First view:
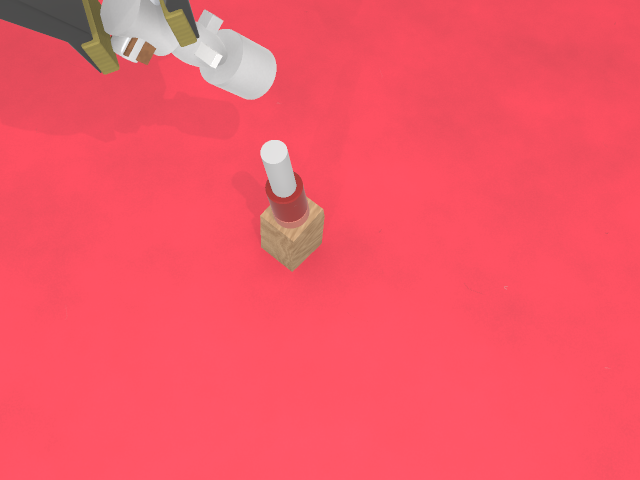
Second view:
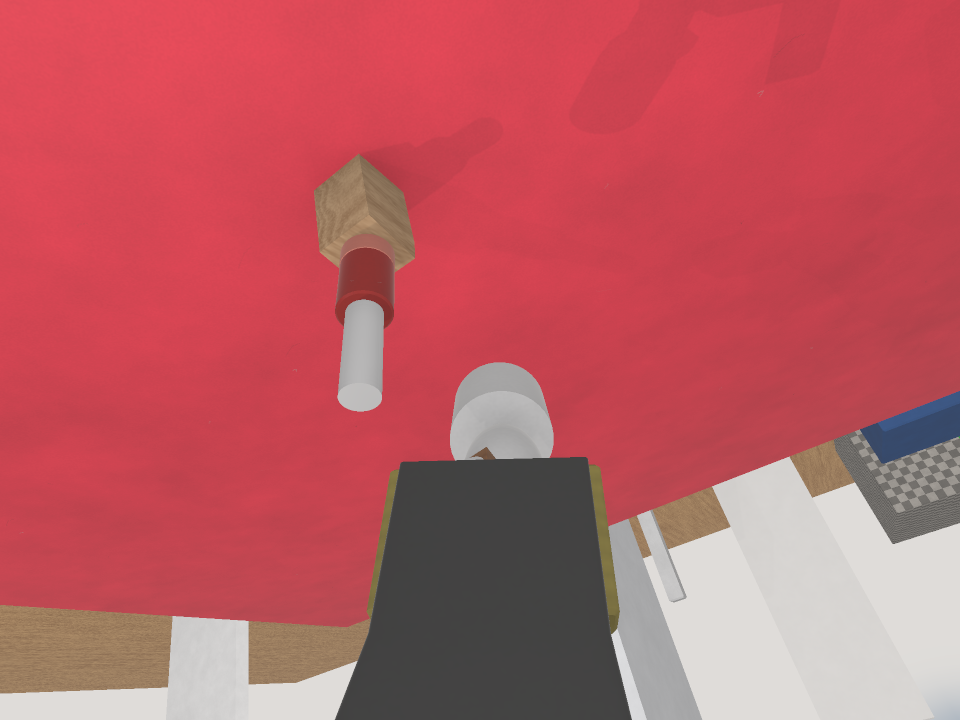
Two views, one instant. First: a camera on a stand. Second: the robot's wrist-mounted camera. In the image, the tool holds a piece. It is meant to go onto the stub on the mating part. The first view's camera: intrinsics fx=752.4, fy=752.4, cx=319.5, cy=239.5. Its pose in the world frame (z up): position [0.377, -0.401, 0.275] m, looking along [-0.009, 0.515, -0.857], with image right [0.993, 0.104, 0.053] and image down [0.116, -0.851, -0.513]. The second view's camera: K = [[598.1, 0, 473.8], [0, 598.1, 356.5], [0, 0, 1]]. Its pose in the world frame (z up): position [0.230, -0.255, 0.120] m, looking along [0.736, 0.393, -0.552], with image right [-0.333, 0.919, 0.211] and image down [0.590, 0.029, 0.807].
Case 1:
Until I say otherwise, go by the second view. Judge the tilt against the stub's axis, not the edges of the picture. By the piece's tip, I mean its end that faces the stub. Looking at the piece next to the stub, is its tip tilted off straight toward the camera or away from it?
Its tip is tilted off away from the camera.
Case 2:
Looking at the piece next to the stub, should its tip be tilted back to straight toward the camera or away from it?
Its tip should be tilted back toward the camera.
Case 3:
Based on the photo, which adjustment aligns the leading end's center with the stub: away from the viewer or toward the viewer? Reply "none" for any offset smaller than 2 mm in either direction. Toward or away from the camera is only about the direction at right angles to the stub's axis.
none
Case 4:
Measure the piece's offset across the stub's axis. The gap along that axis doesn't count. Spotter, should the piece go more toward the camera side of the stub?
No
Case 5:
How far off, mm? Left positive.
-33.5 mm
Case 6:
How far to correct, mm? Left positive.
33.5 mm
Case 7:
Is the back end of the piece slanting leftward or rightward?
It slants leftward.
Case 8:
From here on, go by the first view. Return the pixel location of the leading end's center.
(255, 73)
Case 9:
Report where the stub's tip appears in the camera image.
(273, 151)
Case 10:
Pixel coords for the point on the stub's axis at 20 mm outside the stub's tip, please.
(266, 125)
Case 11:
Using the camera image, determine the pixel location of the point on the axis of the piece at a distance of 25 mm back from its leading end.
(213, 53)
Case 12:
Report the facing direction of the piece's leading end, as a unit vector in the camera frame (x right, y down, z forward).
[0.54, 0.12, 0.83]
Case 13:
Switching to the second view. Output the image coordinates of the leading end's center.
(499, 404)
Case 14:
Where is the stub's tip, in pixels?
(360, 397)
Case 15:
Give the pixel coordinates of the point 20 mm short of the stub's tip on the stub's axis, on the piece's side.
(356, 466)
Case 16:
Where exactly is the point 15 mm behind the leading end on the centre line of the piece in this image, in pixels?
(500, 428)
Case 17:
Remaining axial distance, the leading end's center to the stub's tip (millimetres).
5.4 mm
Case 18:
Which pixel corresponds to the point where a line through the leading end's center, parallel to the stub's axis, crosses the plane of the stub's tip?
(496, 387)
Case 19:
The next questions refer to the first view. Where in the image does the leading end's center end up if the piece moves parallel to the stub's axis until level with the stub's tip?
(257, 81)
